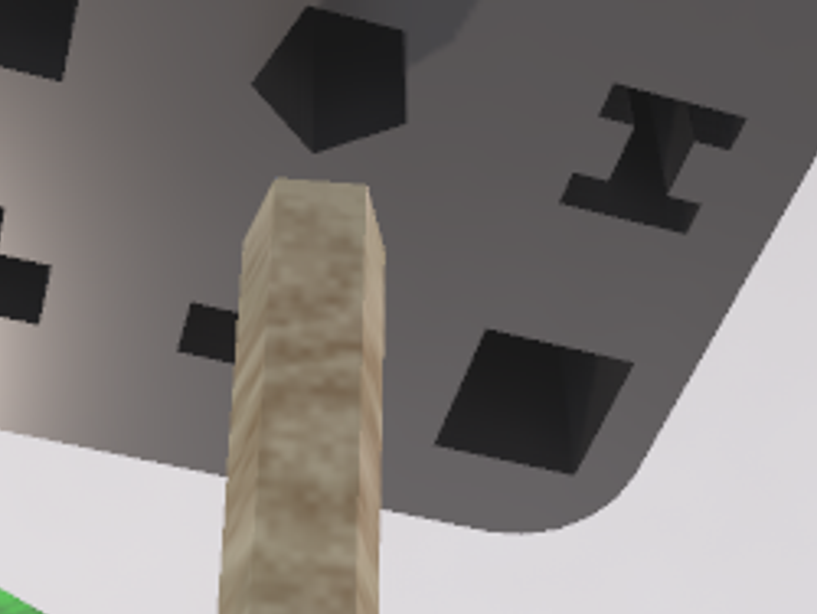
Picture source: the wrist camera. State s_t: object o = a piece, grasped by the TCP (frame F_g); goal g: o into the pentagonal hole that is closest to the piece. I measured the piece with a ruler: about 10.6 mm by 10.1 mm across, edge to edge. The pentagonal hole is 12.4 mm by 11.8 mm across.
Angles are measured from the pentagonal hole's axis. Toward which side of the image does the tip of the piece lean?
Right
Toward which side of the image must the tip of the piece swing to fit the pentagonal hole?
Left
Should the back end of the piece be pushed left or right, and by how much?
Right, 2°
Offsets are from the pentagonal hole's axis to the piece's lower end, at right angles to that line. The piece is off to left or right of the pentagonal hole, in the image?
Left
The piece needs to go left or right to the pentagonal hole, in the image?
Right
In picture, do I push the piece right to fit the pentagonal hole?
Yes
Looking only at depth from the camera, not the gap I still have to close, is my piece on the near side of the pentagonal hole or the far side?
It's on the far side.
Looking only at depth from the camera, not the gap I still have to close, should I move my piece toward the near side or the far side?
Toward the near side.
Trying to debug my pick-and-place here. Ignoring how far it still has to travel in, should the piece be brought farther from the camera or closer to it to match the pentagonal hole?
Closer
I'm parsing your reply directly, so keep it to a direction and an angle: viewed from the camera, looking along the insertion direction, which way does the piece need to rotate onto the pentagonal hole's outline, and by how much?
clockwise 11°
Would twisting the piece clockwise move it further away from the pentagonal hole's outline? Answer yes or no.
No
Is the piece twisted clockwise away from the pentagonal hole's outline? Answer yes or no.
No
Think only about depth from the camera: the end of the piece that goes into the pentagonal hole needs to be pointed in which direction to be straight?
Away from the camera
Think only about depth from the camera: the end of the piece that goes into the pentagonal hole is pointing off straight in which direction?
Toward the camera
